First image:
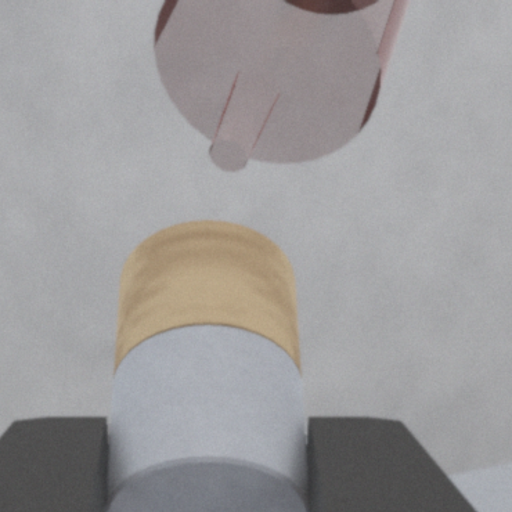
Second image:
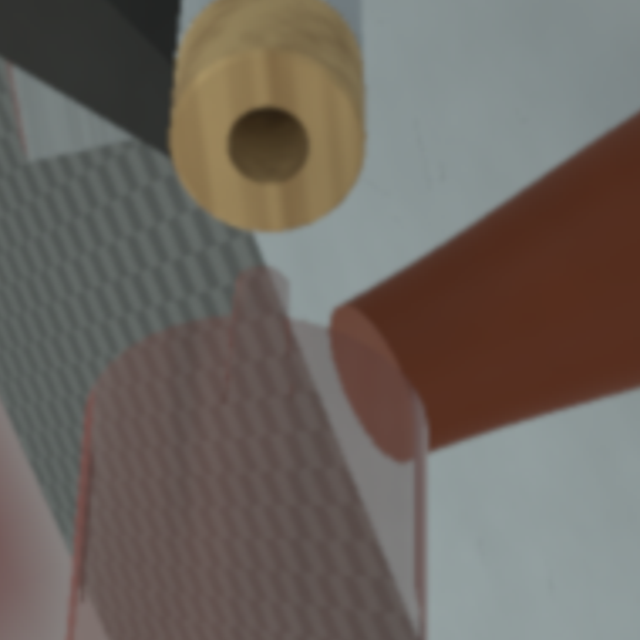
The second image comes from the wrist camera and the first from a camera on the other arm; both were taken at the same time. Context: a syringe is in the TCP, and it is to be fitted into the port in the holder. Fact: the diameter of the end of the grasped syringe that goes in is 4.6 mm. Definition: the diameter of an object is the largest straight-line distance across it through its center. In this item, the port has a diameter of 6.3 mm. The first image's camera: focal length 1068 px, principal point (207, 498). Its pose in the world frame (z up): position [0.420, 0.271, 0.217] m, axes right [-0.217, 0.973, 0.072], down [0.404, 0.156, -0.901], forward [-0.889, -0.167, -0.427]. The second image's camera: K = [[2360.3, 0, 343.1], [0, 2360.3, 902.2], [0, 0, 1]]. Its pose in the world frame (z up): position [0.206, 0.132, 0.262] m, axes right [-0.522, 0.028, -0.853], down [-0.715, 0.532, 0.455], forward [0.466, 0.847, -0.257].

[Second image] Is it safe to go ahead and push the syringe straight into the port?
Not yet. Tilt the syringe's tail end 17° towards the camera, pivoting on its tip. Shift the syringe 1.9 mm towards the camera. Then guide it straight in.
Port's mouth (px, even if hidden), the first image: (207, 285)
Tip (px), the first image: (228, 155)
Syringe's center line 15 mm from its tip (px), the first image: (268, 59)
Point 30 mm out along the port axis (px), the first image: (207, 75)
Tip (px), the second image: (262, 283)
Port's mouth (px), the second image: (268, 145)
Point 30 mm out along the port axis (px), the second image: (262, 362)
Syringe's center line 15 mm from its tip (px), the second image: (255, 450)
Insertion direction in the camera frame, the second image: [-0.01, -0.71, 0.71]
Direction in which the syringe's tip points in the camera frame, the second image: [0.01, -0.88, 0.48]
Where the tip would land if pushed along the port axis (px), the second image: (265, 169)
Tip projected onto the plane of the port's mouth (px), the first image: (230, 281)
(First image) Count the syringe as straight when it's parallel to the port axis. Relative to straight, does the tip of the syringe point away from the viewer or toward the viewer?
away
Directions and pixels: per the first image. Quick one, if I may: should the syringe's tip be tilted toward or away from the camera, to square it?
Toward
